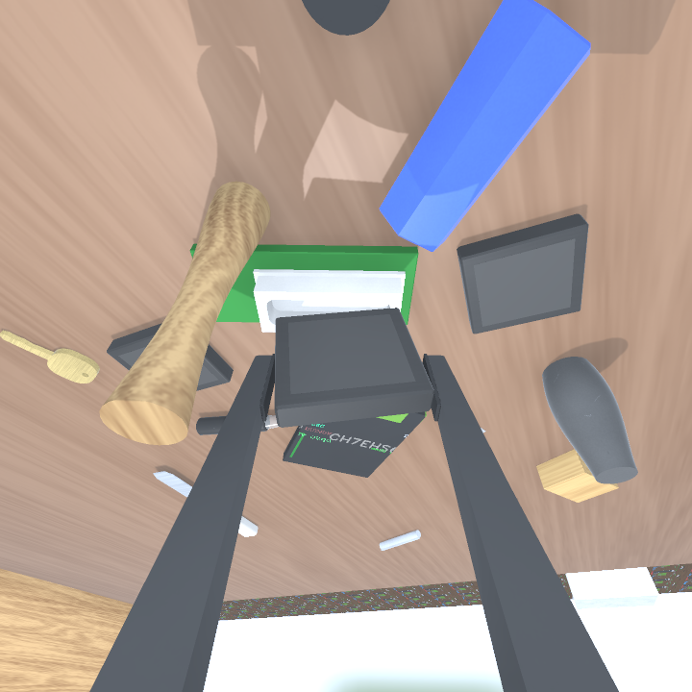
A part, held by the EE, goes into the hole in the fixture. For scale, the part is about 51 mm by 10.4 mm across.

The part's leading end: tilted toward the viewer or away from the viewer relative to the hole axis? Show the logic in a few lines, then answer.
If it were straight, the part would be seen about 42° from end-on
It's seen about 36° from end-on
Its back end leans 42 - 36 = 6° toward the viewer, so its leading end points away from the viewer
=> Away

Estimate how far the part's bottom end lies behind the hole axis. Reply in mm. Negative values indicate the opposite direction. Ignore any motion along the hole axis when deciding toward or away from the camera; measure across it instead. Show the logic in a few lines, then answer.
Leading end at (338, 321), hole at (328, 313)
Gap along the axis ≈ 15.4 mm
Pushed straight in, it lands at (339, 298)
Its miss has a component of 16.5 px toward the viewer
Scale that way ≈ 1.7 px/mm
Offset = 16.5 / 1.7 = 9.7 mm
=> -9.7

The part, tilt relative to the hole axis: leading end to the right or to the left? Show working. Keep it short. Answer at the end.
Leading end at (338, 321)
30 mm back along its center line: (348, 370)
If it were straight, that would be at (335, 377)
The difference has a component of 12.6 px to the right
At about 2.79 px/mm, that's 12.6 / 2.79 = 4.5 mm
Its back end leans asin(4.5 / 30) = 9° that way, so its leading end points to the left
=> Left

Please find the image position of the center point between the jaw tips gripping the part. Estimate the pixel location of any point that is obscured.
(349, 361)

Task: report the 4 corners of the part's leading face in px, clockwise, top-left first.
(277, 318), (397, 308), (395, 325), (279, 335)

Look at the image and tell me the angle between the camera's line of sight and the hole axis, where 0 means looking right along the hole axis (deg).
41 degrees

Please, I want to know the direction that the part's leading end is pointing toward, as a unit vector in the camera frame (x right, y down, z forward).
[-0.13, -0.63, 0.76]

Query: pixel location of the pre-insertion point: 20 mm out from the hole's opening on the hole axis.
(325, 345)
